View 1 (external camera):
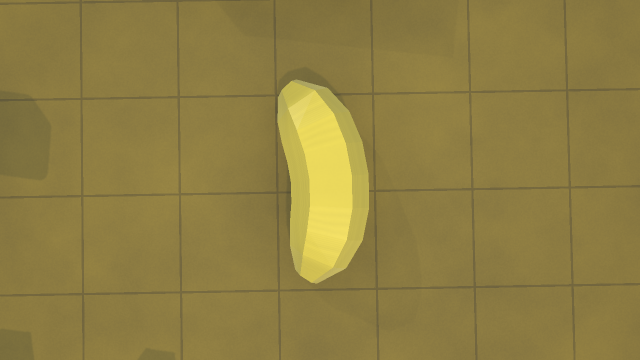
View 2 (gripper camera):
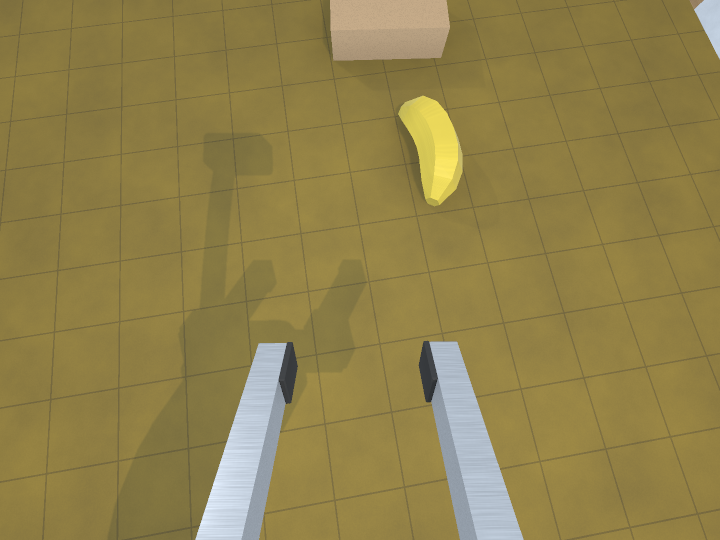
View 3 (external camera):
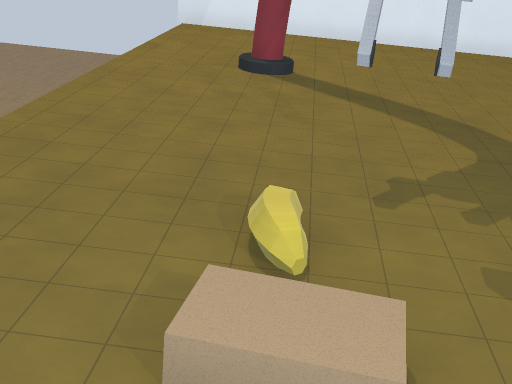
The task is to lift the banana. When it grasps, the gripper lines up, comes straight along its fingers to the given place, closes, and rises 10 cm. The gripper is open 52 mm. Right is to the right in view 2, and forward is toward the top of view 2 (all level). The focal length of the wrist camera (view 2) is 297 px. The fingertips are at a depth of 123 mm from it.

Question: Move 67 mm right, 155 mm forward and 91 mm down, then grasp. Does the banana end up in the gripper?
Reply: Yes

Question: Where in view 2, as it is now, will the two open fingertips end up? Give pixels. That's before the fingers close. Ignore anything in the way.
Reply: (407, 152) and (470, 152)
